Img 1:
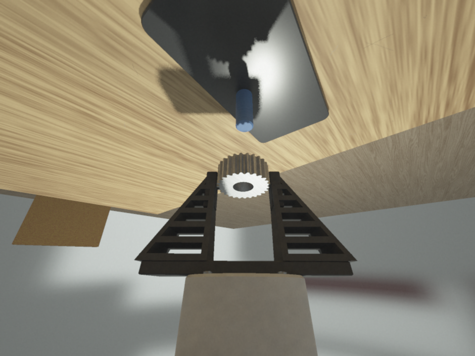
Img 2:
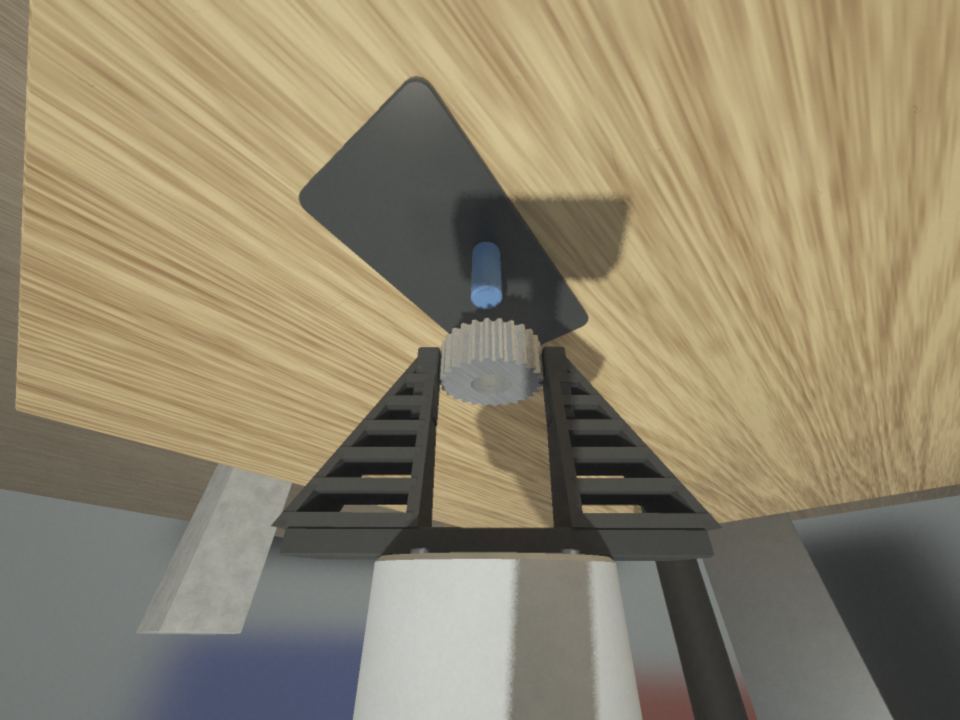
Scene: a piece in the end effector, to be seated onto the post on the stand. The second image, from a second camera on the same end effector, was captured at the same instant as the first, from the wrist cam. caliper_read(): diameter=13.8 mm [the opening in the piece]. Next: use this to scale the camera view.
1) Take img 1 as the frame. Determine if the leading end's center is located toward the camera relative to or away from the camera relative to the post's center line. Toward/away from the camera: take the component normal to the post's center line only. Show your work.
Img 1: leading end at [242, 168], post at [244, 127]
Img 2: leading end at [490, 348], post at [486, 298]
Let g be the gap along the axis, d the offset away from img 1's camera, and s the offset to the right in img 1
s ≈ -1.4 mm
In img 1 it looks 27.8 mm out along the axis: 0.76 g + 0.65 d = 27.8
In img 2 it looks 17.4 mm out along the axis: 0.66 g - 0.75 d + 0.01 s = 17.4
Solving: g = 32.2 mm, d = 5.1 mm
Final answer: away

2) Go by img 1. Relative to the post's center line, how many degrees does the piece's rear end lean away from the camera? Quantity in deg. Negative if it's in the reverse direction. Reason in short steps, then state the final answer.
Leading end at [242, 168]
10 mm back along its center line: [243, 180]
If it were straight, that would be at [243, 181]
The difference has a component of 0.7 px toward the camera
At about 0.58 px/mm, that's 0.7 / 0.58 = 1.2 mm
Its rear end leans asin(1.2 / 10) = 7° that way, so its leading end points away from the camera
Final answer: -7
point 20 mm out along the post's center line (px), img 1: [244, 149]
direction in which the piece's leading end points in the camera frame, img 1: [0.00, -0.85, 0.52]
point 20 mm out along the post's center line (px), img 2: [486, 333]
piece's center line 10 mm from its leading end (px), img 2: [491, 372]
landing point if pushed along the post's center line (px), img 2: [489, 289]
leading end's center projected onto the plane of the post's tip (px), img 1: [242, 131]

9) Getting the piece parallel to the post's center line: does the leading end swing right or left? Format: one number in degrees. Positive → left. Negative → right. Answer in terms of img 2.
0
